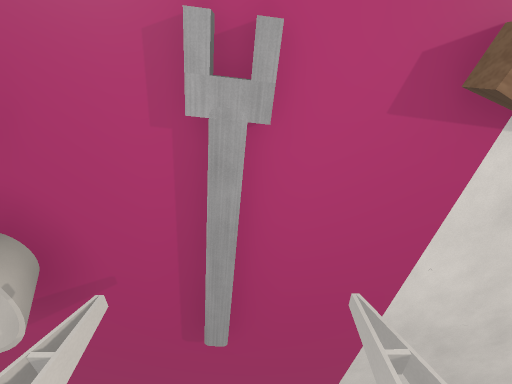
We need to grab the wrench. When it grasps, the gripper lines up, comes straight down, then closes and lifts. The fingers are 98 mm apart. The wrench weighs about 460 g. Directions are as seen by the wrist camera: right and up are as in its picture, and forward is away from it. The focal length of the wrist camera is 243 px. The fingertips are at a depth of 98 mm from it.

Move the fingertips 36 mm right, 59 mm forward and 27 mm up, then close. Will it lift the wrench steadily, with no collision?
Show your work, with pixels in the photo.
Open fingertips: (218, 218) and (370, 218)
Their height above the table: 5 mm
Way in: a finger hits the wrench at (217, 228).
Answer: No

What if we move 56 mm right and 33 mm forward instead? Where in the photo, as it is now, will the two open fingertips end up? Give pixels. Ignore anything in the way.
(247, 272) and (428, 272)

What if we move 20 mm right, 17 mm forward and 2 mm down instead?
(170, 288) and (377, 287)

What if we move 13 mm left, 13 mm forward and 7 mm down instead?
(95, 301) and (310, 300)

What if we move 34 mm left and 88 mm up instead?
(21, 79) and (266, 80)

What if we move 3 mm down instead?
(106, 308) and (350, 307)

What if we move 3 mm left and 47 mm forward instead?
(150, 265) and (315, 265)

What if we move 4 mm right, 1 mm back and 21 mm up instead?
(114, 248) and (362, 248)
